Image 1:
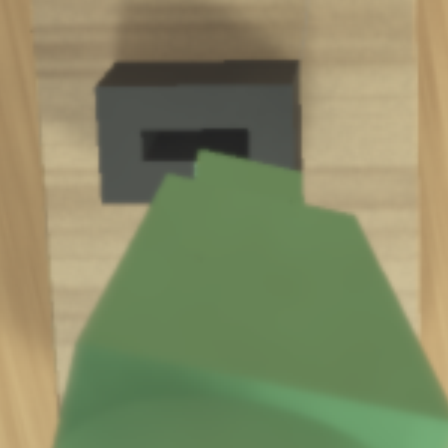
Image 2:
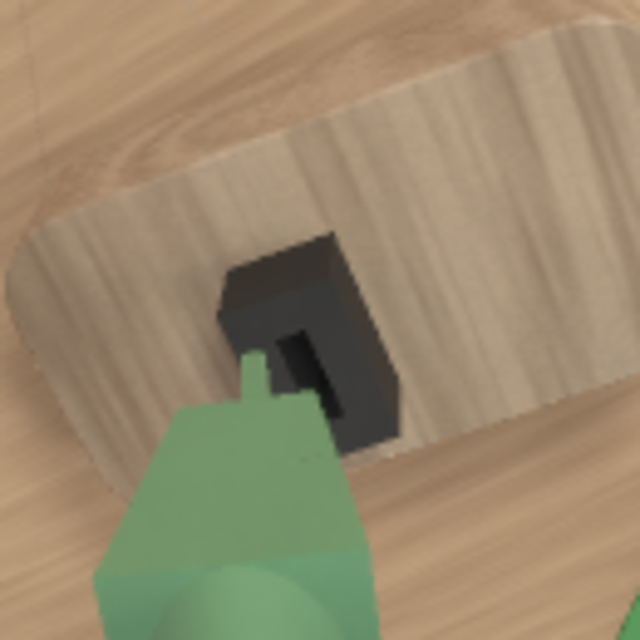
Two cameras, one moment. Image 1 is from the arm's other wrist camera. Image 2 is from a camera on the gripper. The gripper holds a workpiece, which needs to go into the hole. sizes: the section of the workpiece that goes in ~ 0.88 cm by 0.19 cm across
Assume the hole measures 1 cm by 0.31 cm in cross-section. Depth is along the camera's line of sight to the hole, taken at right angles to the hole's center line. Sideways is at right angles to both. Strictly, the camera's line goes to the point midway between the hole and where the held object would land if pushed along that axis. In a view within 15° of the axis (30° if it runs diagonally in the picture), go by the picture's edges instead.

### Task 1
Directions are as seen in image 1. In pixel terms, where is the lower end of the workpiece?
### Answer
[248, 170]
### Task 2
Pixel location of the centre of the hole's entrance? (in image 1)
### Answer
[195, 145]
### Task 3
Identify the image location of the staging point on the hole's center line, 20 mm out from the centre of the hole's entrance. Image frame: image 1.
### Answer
[161, 216]
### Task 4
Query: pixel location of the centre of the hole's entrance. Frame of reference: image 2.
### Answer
[310, 378]
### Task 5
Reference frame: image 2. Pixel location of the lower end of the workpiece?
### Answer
[260, 398]
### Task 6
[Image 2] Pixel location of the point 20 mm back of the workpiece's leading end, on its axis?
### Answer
[259, 511]
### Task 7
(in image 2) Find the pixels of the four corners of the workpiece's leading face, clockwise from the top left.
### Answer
[243, 354], [264, 351], [277, 440], [256, 443]
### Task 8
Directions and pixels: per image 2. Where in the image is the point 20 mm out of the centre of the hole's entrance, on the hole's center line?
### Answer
[299, 501]
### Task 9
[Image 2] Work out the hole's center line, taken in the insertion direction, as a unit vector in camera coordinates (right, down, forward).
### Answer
[0.09, -0.42, 0.90]
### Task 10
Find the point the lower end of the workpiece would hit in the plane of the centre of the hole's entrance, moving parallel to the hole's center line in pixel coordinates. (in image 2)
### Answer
[270, 329]
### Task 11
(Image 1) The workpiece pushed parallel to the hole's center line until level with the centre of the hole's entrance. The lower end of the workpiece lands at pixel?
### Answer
[261, 130]
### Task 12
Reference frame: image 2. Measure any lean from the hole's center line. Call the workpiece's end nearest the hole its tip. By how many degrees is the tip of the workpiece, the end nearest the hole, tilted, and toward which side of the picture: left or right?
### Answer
3° to the left
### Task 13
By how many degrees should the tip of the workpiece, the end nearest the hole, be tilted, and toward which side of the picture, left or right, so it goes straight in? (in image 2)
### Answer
3° to the right
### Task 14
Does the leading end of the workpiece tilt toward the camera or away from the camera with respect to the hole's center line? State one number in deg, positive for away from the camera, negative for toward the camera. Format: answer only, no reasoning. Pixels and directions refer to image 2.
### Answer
7
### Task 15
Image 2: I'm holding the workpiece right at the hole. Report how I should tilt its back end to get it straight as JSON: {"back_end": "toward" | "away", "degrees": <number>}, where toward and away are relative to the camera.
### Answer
{"back_end": "away", "degrees": 7}
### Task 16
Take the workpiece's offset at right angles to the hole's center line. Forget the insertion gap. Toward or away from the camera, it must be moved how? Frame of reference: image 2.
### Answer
Away from the camera
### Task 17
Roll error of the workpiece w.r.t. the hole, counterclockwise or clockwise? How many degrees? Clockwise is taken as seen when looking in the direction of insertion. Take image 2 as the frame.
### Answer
15 degrees clockwise
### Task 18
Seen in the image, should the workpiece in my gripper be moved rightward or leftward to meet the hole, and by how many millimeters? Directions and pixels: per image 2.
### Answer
Rightward, 4 mm
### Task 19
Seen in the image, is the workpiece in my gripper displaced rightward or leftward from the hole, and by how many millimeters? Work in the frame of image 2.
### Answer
Leftward, 4 mm
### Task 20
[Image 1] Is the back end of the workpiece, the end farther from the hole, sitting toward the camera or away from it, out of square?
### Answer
Away from it
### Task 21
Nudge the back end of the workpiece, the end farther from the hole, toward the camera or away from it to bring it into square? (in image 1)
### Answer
Toward the camera
